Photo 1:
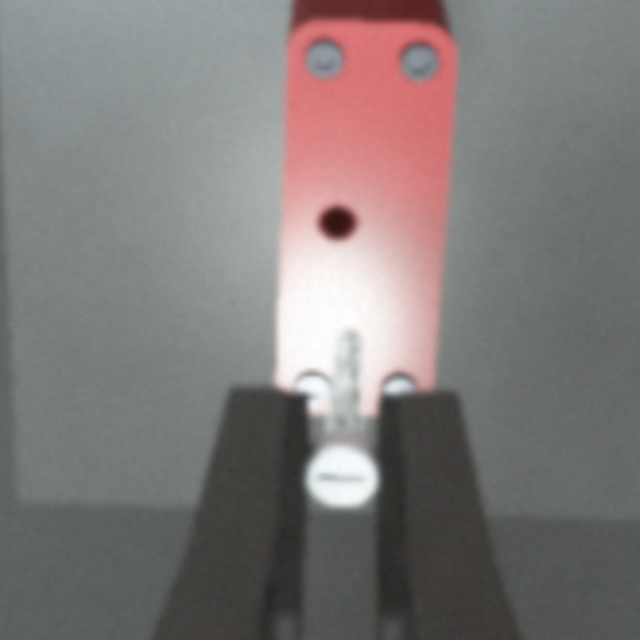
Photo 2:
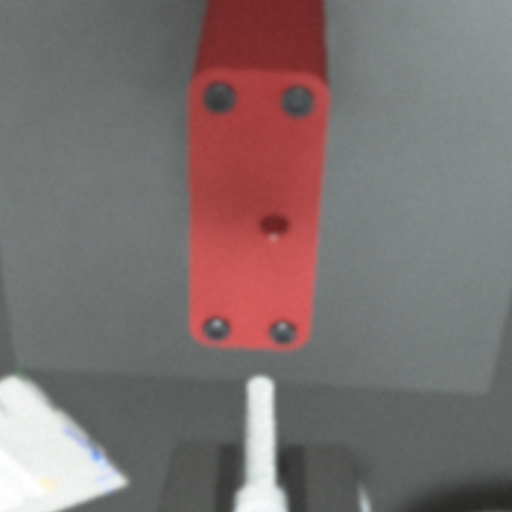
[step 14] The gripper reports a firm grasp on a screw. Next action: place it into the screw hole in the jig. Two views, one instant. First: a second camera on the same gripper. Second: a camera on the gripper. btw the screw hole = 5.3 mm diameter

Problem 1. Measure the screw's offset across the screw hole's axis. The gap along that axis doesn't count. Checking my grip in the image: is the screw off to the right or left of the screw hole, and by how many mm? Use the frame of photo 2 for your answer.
Left, 1 mm
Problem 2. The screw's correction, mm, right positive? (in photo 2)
1 mm
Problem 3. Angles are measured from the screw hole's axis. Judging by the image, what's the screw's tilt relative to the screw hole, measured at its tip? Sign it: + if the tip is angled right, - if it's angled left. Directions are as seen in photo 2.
-2°
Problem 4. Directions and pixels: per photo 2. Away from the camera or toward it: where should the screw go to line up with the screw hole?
Toward it
